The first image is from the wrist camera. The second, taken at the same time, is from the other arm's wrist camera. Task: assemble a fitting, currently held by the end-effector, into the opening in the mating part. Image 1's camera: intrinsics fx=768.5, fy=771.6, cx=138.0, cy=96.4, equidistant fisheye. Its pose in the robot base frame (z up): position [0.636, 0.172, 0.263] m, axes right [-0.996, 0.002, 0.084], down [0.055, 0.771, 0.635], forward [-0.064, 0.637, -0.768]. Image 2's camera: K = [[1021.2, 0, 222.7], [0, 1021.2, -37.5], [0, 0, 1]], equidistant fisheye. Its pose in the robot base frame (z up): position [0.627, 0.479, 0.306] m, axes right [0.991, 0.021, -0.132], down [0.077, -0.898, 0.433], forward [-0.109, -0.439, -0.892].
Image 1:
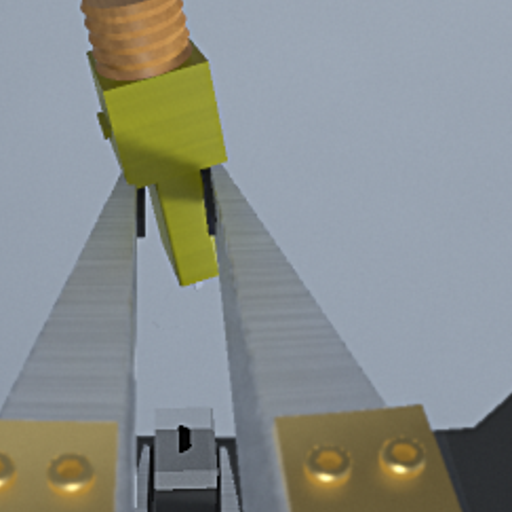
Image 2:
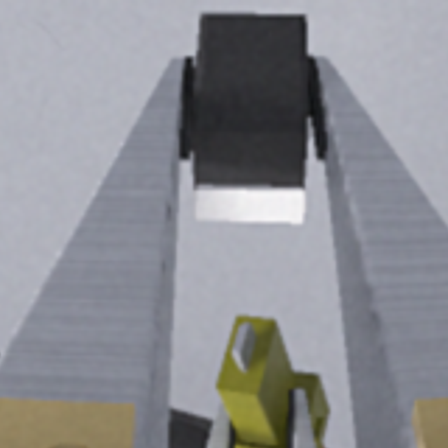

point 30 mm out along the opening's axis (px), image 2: (250, 255)
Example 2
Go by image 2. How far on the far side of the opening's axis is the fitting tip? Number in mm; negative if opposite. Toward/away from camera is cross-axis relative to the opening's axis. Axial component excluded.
-3
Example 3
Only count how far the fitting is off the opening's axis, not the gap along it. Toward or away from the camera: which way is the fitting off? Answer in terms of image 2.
Toward the camera
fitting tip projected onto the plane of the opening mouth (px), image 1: (191, 445)
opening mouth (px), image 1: (184, 438)
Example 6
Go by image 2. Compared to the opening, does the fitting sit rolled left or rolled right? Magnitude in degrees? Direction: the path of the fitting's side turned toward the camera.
left, 12 degrees
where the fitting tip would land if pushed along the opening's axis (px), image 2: (239, 173)
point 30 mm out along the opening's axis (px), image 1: (186, 363)
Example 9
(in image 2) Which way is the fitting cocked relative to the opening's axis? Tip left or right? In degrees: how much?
left, 11 degrees
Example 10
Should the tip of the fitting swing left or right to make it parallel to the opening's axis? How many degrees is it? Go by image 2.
right, 11 degrees
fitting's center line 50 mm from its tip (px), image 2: (278, 431)
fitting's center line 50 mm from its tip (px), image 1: (151, 91)
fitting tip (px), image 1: (195, 280)
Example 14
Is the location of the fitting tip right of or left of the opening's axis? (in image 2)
left
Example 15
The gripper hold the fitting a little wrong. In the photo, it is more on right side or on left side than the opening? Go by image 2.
Left side
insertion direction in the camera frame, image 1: [0.02, 0.91, 0.41]
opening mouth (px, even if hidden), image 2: (250, 160)
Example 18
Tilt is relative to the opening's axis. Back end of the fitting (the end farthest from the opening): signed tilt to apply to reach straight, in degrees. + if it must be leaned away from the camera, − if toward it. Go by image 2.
2°
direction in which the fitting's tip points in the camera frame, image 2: [-0.20, -0.76, -0.62]
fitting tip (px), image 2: (240, 337)
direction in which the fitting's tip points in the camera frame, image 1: [0.21, 0.88, 0.43]
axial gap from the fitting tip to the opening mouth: 60 mm
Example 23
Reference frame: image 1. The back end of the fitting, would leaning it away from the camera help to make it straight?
Yes
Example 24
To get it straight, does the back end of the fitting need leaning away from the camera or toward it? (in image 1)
Away from the camera
